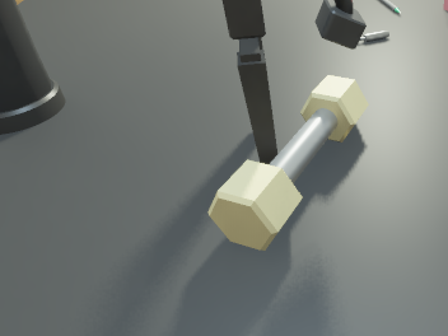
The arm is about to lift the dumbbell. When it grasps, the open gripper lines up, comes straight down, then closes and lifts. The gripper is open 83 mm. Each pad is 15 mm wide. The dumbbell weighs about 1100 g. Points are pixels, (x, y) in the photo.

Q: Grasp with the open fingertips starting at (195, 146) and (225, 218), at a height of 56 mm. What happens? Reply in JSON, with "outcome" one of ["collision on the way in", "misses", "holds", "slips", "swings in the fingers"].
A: {"outcome": "misses"}
